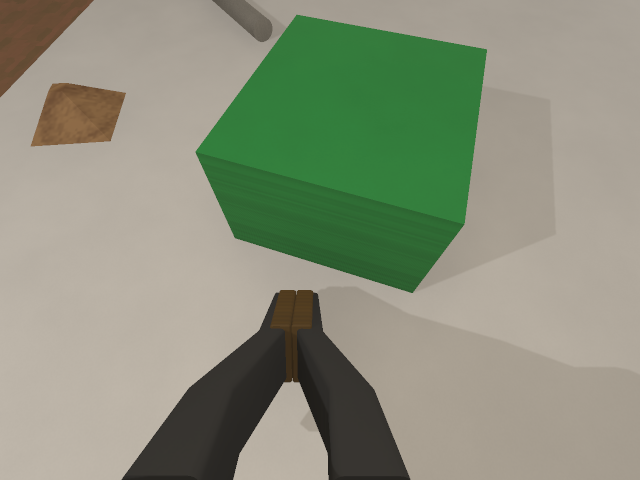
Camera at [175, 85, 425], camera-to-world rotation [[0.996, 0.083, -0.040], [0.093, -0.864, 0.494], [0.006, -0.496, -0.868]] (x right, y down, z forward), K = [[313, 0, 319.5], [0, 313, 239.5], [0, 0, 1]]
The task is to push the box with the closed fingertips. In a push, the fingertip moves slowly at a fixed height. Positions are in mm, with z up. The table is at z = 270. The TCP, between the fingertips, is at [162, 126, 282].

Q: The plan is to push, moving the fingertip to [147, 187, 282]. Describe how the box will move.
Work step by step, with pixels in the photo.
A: The push goes from [296, 315] to [285, 206].
In the photo, it goes mostly up.
The center of mass is at [352, 149]. Projected to the push's height, it's at [349, 177].
The push's line passes left of the center of mass.
Pushing up, left of the center of mass, turns it clockwise.
Answer: It slides, and turns clockwise by about 20° (seen from above).

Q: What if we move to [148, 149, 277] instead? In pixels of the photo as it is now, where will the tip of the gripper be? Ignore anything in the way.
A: [277, 271]
